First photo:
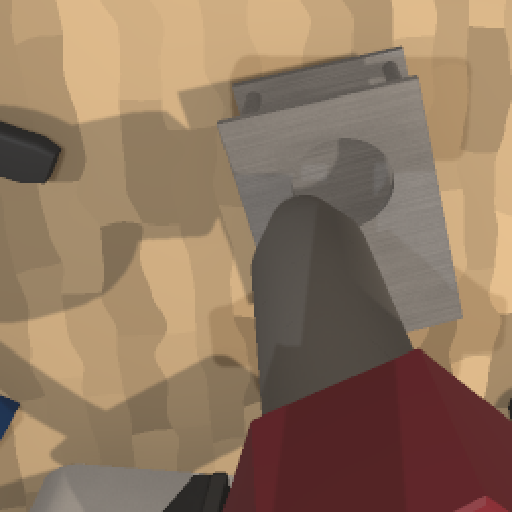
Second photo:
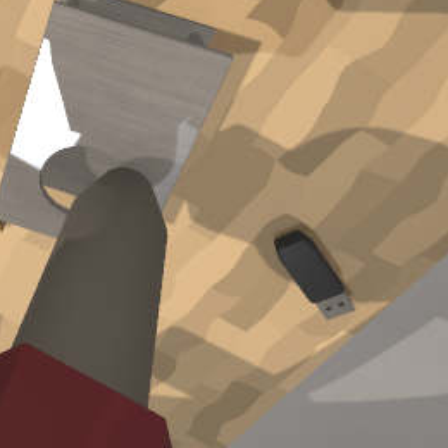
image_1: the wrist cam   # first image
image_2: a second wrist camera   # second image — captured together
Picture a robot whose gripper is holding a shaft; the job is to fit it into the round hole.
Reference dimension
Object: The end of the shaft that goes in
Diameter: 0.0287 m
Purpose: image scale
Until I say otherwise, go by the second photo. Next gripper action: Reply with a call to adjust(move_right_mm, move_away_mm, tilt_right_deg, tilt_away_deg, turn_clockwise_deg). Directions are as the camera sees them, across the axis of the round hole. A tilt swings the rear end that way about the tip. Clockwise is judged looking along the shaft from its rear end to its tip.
adjust(-14.6, 2.0, 11, 0, 0)

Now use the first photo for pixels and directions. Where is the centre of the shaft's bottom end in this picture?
(301, 224)

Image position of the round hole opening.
(343, 184)

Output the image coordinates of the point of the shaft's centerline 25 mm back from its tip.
(316, 282)

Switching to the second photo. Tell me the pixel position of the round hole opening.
(82, 183)

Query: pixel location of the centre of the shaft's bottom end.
(126, 190)

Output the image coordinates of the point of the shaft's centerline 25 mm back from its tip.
(111, 247)

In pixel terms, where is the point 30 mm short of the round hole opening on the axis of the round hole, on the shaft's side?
(74, 252)

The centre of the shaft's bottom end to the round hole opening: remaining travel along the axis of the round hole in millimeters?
4.7 mm

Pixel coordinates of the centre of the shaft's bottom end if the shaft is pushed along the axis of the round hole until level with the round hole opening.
(126, 181)

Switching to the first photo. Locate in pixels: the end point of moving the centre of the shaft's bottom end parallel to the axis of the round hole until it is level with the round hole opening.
(301, 213)

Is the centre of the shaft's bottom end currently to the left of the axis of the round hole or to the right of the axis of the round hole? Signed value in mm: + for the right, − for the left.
-11.9

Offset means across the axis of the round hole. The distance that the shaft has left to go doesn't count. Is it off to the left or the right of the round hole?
left

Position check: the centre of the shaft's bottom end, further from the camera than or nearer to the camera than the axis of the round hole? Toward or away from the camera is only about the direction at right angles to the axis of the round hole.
further
